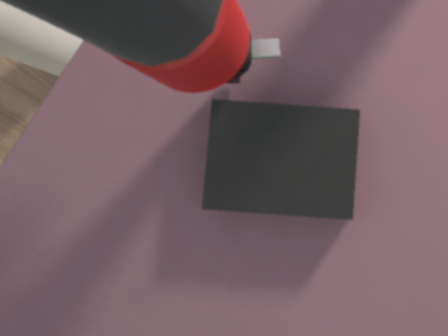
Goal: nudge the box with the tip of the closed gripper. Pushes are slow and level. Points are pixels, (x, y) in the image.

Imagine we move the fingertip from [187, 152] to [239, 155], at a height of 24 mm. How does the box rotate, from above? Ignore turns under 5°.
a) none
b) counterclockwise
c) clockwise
a

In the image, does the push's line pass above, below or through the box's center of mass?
Through it

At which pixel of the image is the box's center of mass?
[283, 159]
